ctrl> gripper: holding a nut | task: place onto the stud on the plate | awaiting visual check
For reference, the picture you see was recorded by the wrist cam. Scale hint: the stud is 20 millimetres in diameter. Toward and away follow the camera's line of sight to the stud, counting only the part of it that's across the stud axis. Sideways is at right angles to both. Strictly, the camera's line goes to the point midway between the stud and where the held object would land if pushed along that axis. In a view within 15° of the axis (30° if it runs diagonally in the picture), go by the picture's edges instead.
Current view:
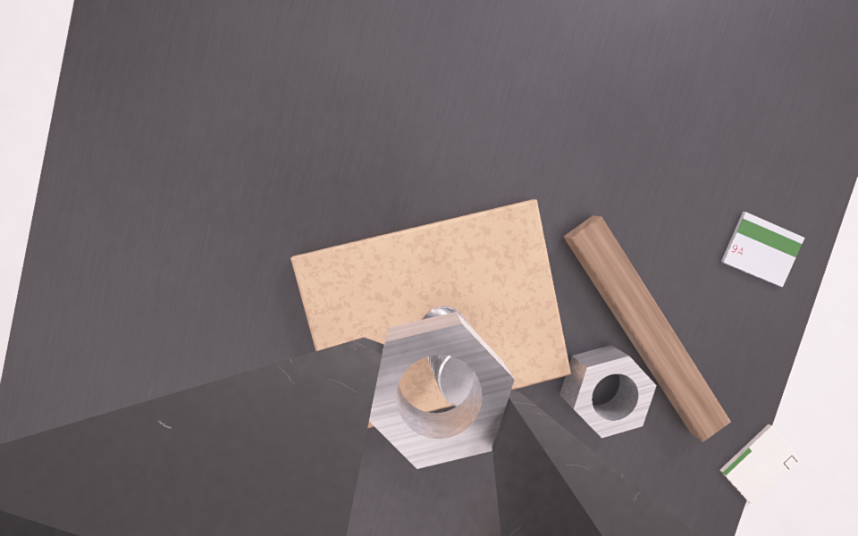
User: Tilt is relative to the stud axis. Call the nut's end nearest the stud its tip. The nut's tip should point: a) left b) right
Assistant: a
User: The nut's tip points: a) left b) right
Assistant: b
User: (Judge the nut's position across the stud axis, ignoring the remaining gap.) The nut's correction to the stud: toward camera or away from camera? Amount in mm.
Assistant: Away from camera, 9.6 mm.
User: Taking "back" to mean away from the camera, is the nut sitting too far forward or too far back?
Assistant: too far forward
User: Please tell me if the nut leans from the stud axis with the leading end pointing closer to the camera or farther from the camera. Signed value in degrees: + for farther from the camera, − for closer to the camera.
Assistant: 4
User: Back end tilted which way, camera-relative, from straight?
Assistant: Toward the camera.
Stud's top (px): (470, 378)
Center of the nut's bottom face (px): (435, 376)
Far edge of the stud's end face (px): (482, 404)
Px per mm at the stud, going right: 3.4
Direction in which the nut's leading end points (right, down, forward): [-0.03, -0.09, 1.00]
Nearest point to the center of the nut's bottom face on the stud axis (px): (478, 393)
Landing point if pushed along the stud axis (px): (431, 362)
